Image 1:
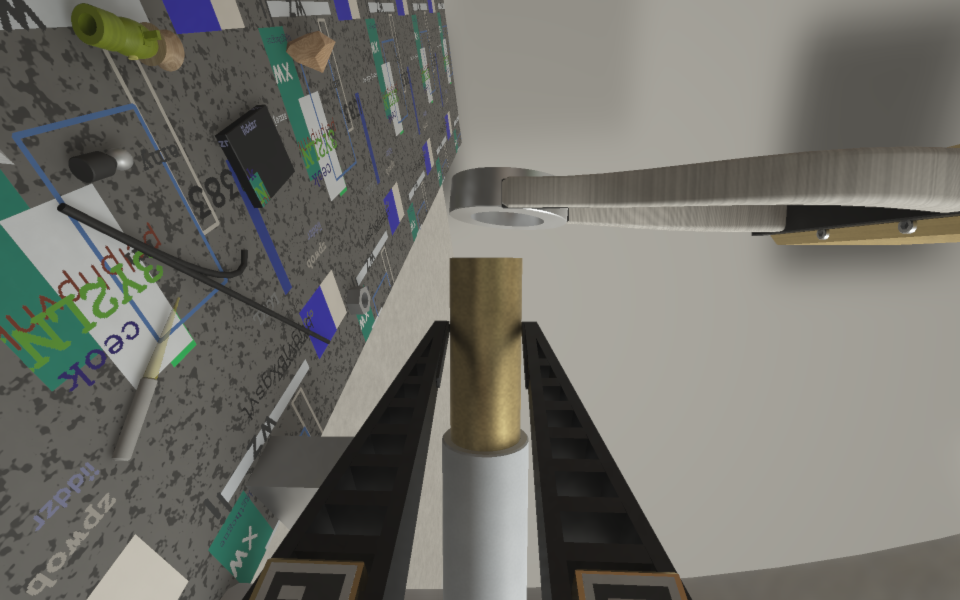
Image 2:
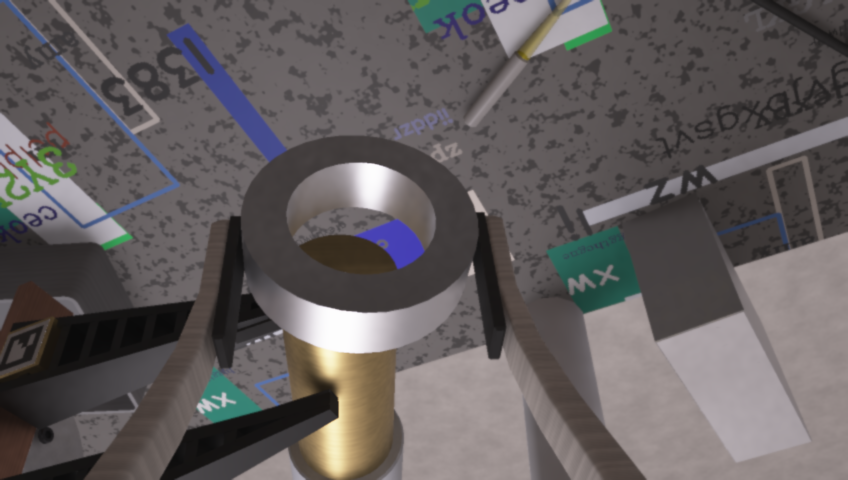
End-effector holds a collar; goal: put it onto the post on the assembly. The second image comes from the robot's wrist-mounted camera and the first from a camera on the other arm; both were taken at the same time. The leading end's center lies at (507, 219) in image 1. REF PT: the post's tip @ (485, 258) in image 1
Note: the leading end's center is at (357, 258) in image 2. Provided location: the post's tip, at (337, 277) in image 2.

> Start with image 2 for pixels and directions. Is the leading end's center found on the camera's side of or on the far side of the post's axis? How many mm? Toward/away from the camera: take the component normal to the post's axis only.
Camera's side, 7.6 mm

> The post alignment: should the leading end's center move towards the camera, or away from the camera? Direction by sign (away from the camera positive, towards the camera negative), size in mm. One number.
7.6

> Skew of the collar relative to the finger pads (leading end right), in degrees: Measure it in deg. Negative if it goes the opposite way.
-4.7

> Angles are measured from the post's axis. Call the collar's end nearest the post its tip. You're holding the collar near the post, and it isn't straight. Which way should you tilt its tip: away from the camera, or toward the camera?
toward

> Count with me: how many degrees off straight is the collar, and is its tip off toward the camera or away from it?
4.6 degrees, away from the camera.

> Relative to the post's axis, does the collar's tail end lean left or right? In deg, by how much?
Right, 4.6 deg
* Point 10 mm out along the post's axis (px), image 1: (486, 229)
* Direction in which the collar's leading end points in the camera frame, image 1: [-0.08, 1.00, 0.01]
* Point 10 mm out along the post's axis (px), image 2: (336, 244)
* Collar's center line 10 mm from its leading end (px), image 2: (361, 224)
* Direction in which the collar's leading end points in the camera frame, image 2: [-0.14, 0.64, 0.76]
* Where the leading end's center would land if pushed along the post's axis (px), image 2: (358, 304)
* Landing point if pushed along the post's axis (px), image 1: (506, 258)
